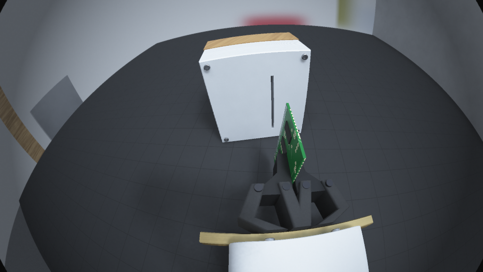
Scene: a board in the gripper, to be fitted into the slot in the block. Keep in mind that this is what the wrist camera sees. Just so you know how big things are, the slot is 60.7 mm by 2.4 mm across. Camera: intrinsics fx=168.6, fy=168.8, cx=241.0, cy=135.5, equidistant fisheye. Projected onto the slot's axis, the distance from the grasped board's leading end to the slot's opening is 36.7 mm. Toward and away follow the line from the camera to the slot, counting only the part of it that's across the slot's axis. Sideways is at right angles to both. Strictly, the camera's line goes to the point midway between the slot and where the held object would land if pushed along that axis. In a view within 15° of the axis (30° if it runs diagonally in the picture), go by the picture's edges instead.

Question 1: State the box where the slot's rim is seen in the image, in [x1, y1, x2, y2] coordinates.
[270, 75, 273, 128]

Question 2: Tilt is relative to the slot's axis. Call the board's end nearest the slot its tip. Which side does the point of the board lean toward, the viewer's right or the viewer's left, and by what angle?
The viewer's right, 3°

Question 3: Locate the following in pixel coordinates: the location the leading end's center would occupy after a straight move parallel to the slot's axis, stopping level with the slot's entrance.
(271, 106)

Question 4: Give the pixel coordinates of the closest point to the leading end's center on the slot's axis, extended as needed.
(281, 133)

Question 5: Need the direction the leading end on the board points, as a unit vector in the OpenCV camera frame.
[0.00, -0.73, 0.69]

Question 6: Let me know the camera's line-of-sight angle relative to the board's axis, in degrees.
47 deg

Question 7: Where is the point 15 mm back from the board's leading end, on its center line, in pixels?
(283, 150)

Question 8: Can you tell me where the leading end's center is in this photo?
(280, 134)

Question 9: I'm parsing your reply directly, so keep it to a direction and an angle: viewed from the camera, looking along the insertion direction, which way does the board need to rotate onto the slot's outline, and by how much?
counterclockwise 7°

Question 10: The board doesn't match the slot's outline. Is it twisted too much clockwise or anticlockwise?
clockwise

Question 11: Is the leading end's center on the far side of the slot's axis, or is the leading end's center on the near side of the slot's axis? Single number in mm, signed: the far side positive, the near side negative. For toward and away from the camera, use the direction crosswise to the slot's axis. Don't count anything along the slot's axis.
0.8

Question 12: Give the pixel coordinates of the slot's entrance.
(272, 105)
